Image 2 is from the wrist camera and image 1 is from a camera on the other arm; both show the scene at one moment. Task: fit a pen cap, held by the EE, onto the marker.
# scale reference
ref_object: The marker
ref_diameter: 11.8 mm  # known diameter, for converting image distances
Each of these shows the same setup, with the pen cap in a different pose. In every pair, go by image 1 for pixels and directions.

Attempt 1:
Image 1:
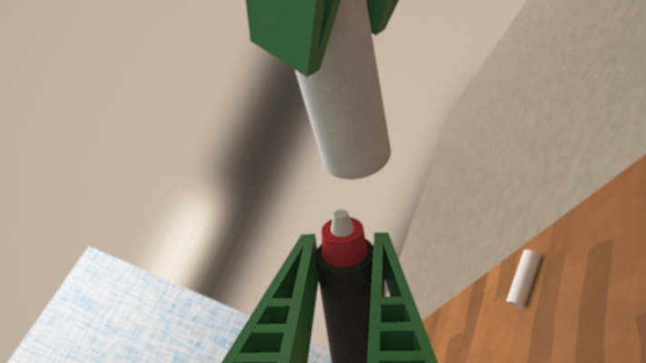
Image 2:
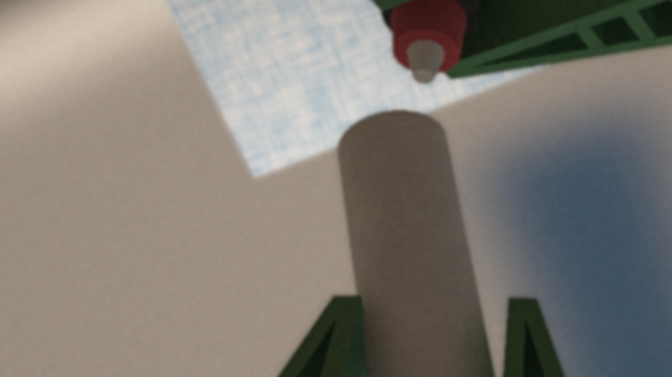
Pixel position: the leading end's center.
(356, 155)
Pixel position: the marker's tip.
(340, 213)
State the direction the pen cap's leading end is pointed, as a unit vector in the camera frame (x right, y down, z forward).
[0.14, 0.65, 0.75]

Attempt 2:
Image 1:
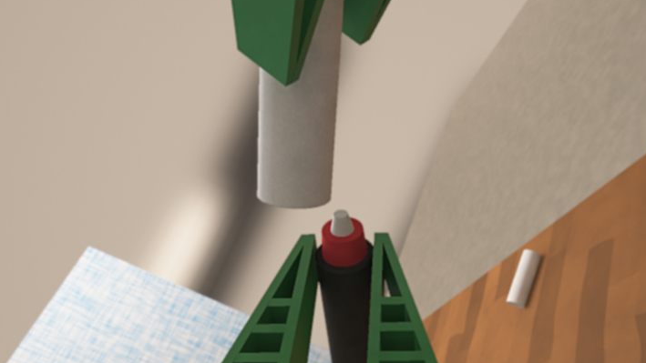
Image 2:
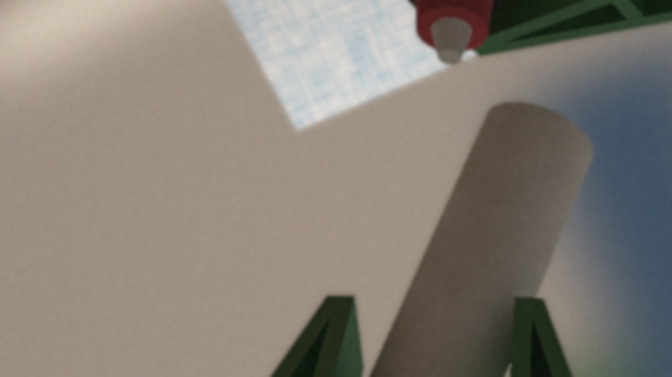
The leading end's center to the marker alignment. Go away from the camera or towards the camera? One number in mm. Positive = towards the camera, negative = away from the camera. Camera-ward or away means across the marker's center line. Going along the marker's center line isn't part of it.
-9
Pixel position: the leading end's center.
(294, 197)
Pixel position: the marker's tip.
(340, 213)
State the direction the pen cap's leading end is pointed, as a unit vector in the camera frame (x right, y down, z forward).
[-0.09, 0.94, 0.33]

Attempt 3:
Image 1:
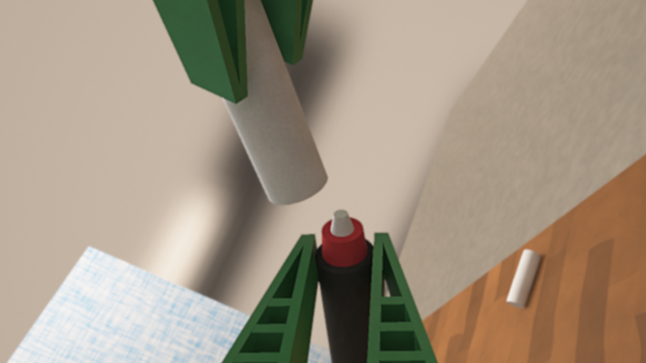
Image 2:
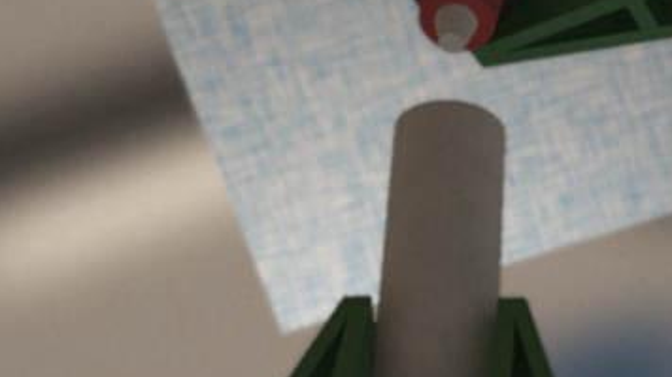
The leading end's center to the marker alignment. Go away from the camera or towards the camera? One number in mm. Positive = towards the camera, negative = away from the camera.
+9
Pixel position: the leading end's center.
(298, 187)
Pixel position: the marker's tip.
(340, 213)
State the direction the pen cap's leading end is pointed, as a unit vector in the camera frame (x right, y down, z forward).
[0.27, 0.80, 0.53]

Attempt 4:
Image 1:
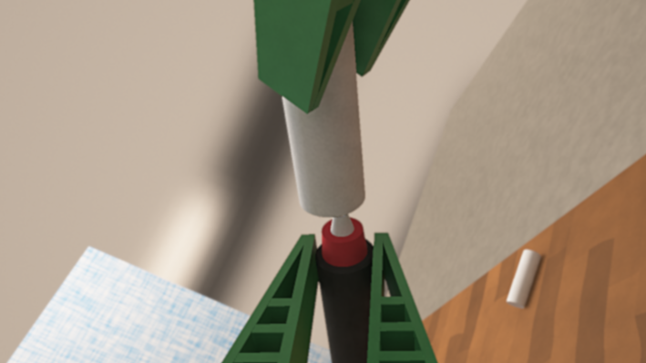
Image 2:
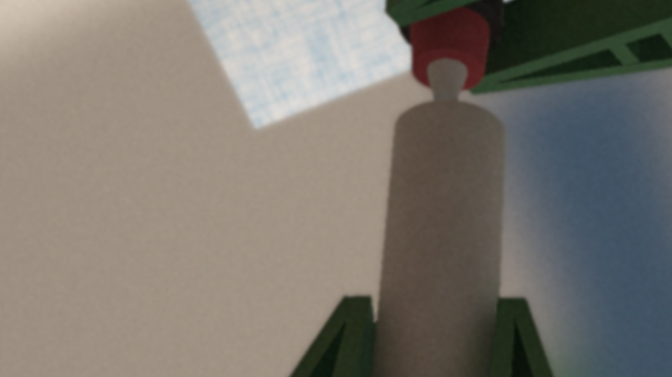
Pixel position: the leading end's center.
(332, 198)
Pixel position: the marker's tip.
(340, 213)
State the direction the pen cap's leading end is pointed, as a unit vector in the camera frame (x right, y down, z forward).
[0.05, 0.79, 0.61]
